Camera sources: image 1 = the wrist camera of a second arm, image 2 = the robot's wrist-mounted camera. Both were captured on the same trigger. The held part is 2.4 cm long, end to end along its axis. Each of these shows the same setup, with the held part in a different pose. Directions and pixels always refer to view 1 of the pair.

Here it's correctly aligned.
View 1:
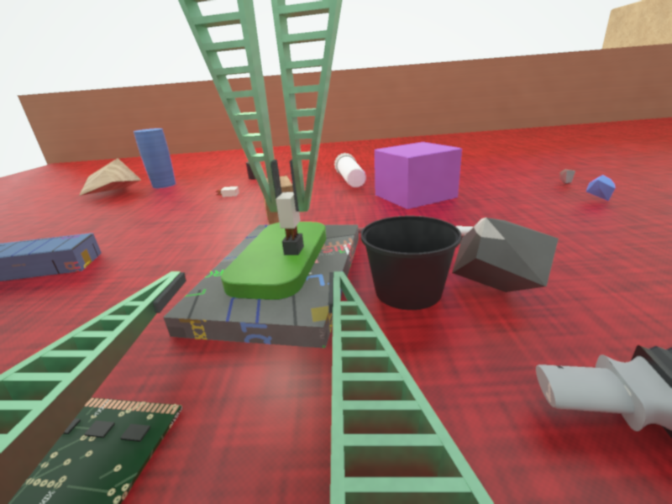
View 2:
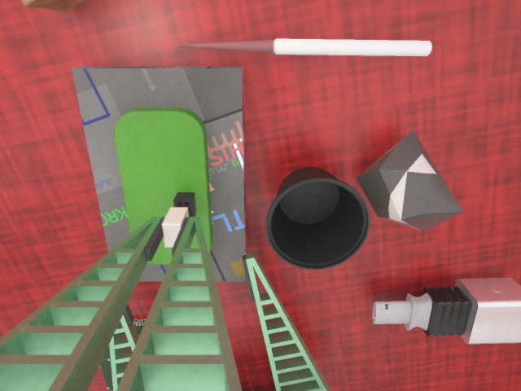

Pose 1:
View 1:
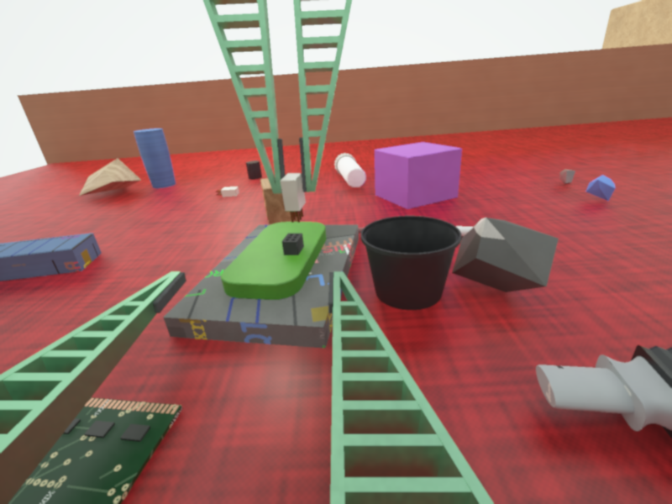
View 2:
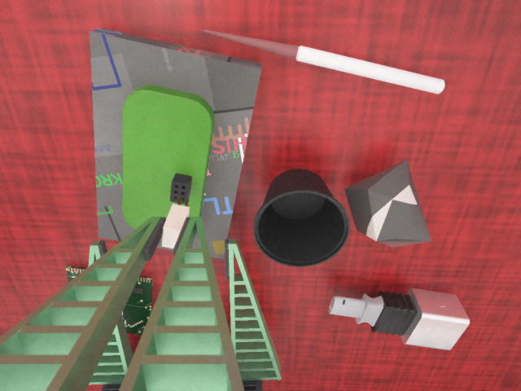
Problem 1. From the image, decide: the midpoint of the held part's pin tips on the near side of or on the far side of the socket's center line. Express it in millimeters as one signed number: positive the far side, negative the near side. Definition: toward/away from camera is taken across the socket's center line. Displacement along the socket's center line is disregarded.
-1
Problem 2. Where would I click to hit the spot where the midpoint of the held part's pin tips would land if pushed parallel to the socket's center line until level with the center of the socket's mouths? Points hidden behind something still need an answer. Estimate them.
(299, 236)

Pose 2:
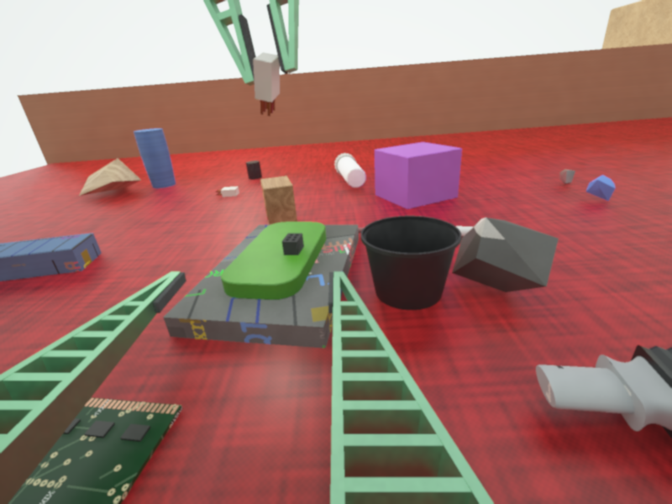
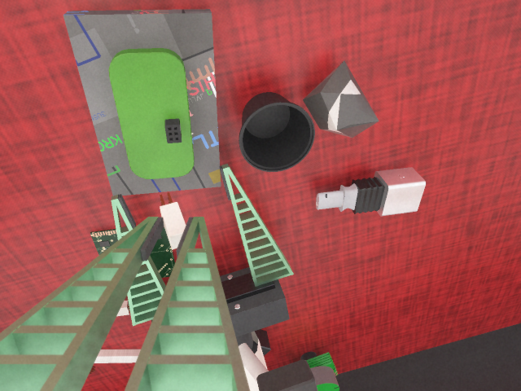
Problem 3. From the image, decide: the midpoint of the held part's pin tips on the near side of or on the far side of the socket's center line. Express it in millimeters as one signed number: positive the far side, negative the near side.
1
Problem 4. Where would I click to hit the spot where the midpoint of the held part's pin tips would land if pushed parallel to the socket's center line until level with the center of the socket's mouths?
(286, 237)

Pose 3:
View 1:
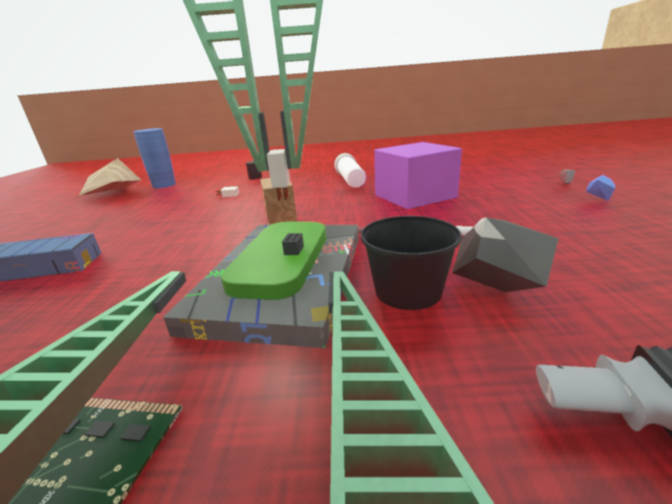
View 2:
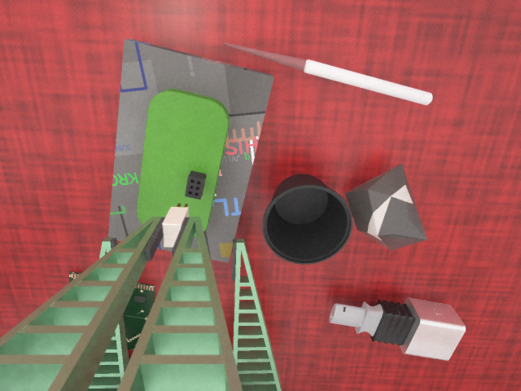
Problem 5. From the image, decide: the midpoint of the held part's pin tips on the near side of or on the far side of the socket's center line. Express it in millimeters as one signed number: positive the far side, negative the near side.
-2
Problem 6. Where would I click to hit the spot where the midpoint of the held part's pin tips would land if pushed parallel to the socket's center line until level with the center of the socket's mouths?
(289, 239)

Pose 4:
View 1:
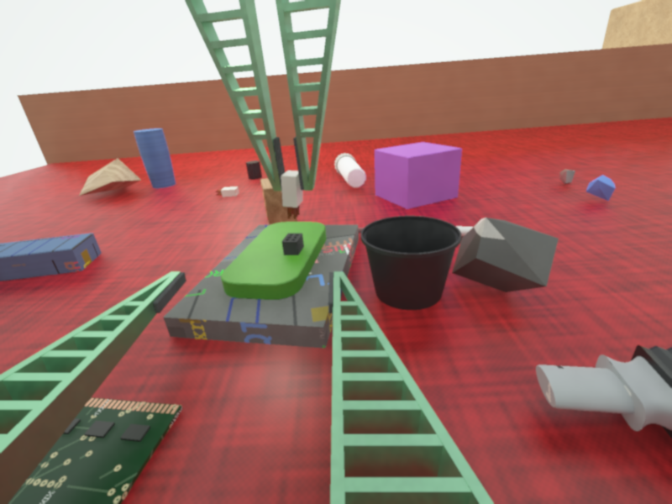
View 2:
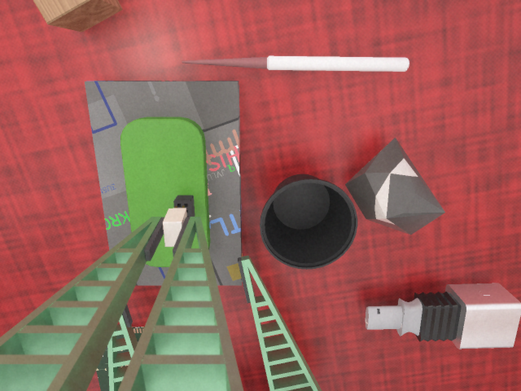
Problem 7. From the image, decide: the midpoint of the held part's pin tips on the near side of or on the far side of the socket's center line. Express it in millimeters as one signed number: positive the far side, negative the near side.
3
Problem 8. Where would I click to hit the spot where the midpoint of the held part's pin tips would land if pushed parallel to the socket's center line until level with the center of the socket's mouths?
(296, 234)

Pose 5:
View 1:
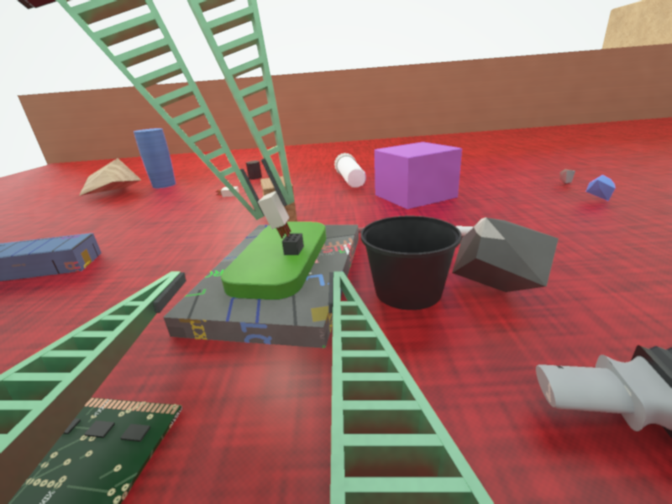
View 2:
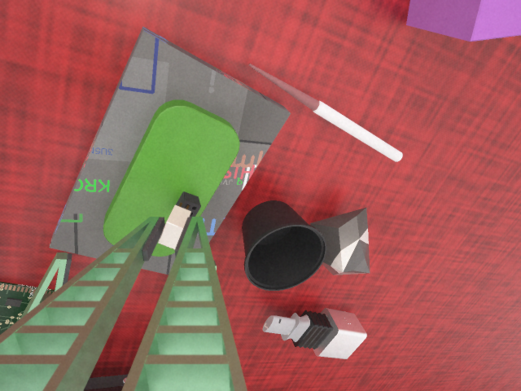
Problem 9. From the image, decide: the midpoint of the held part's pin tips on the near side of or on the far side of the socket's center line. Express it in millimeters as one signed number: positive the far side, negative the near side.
2
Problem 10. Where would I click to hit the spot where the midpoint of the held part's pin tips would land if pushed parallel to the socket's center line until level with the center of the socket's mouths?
(286, 236)
